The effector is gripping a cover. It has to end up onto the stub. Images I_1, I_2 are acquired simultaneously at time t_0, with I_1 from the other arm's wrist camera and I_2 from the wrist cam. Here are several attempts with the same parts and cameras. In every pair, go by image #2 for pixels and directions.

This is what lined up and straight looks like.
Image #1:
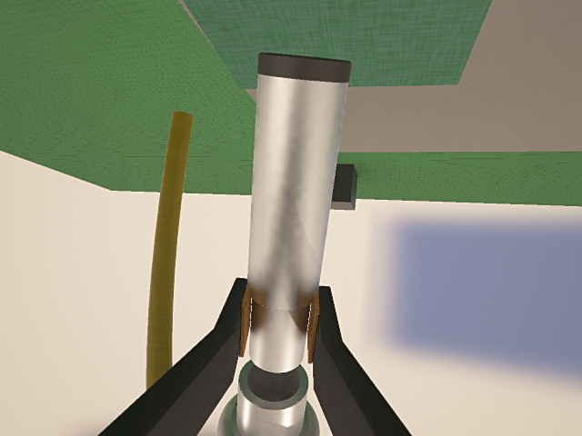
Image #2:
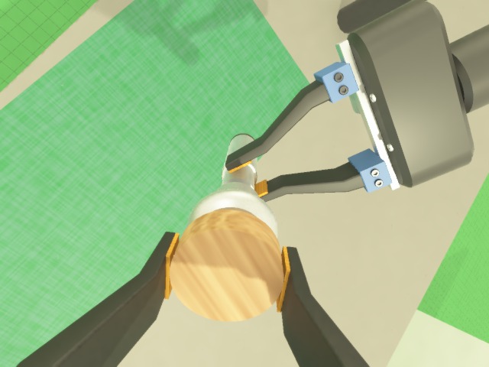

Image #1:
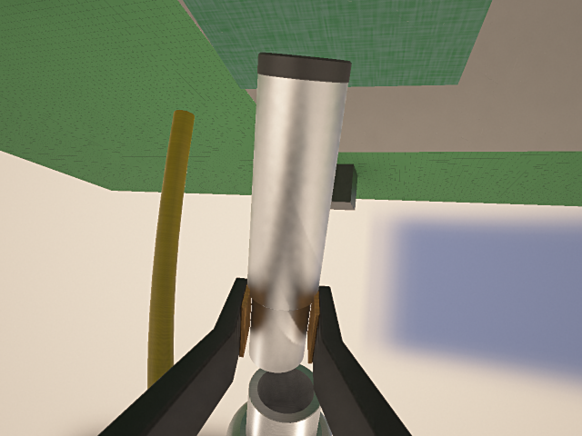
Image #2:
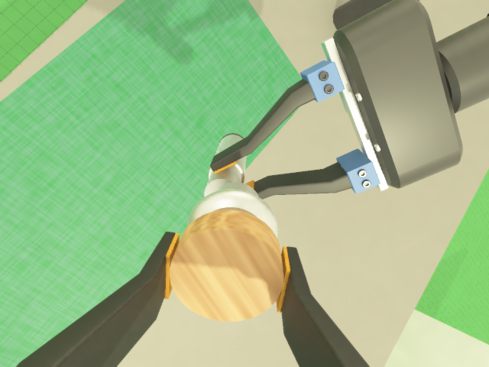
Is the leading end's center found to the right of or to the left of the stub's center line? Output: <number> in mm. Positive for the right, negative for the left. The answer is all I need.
9.6
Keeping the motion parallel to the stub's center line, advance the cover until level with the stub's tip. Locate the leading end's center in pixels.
(236, 196)

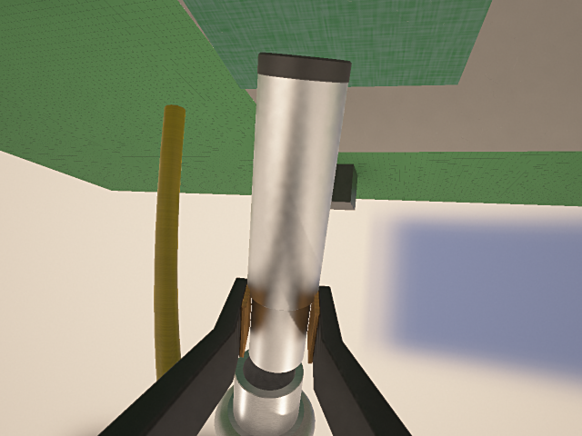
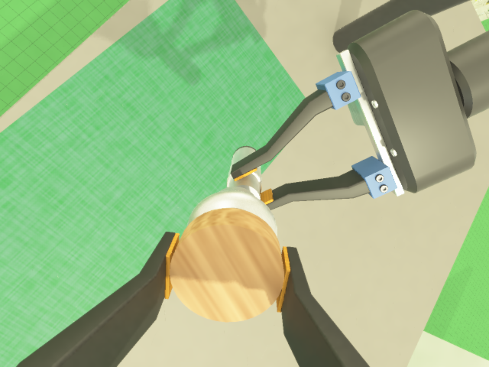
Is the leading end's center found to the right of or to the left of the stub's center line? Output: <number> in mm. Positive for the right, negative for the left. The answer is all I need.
-4.5
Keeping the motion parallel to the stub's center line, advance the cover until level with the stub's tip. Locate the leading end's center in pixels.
(236, 201)
